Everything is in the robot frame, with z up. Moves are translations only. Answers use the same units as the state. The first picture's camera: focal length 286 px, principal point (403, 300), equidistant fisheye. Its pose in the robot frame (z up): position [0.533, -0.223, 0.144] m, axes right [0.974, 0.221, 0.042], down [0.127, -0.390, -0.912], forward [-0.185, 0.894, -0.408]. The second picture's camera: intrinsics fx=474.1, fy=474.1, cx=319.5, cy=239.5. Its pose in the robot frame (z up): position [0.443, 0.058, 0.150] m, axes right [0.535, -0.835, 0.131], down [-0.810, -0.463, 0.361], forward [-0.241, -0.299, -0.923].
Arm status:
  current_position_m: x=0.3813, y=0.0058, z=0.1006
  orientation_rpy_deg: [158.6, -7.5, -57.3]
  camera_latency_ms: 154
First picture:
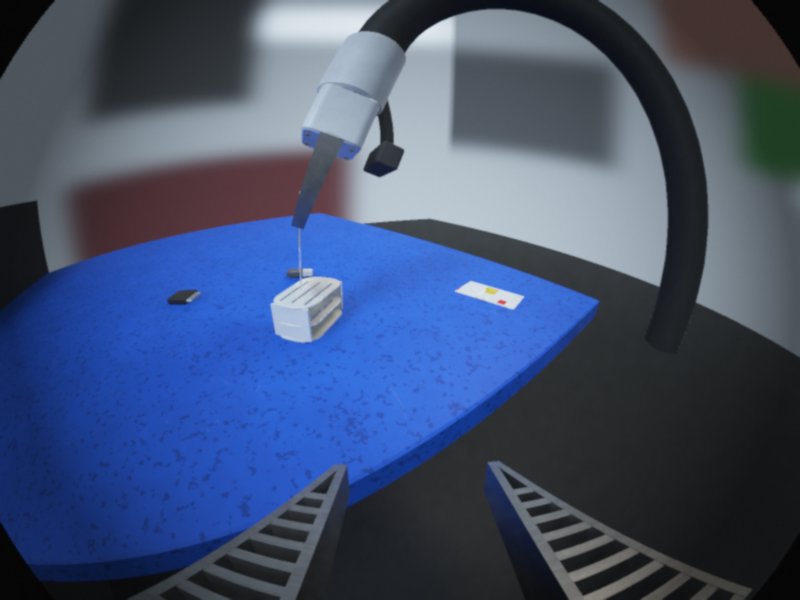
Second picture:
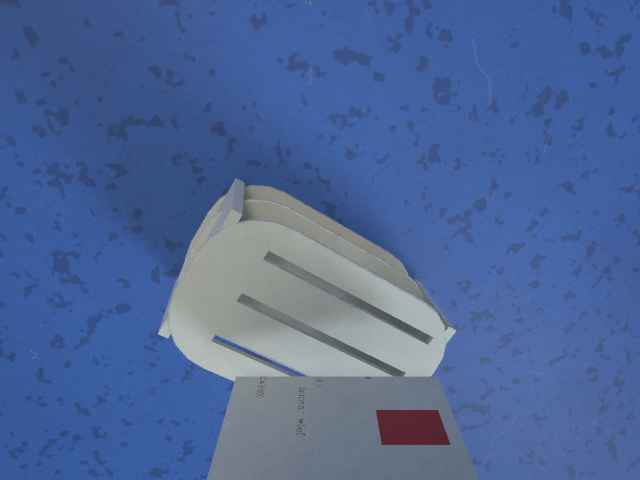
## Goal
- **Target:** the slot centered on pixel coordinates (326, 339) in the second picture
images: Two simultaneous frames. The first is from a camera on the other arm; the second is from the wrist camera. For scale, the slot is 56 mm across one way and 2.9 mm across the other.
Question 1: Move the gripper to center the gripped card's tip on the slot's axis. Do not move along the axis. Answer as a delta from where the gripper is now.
x=0.0036, y=0.0040, z=0.0000

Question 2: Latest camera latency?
154 ms
